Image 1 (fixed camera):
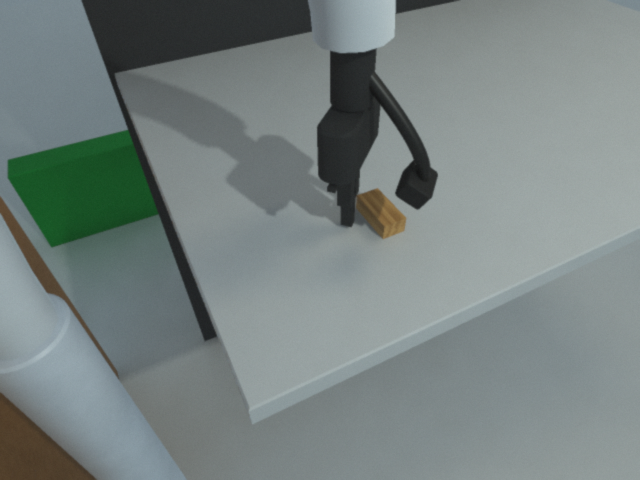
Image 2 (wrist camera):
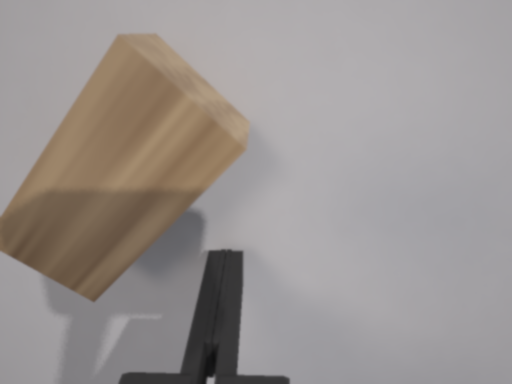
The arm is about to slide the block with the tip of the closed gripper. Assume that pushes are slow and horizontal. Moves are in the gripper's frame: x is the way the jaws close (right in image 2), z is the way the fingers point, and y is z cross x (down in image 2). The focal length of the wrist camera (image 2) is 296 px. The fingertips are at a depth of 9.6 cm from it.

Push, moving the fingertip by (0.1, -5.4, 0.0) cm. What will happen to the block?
It slides, and turns counterclockwise by about 20° (seen from above).
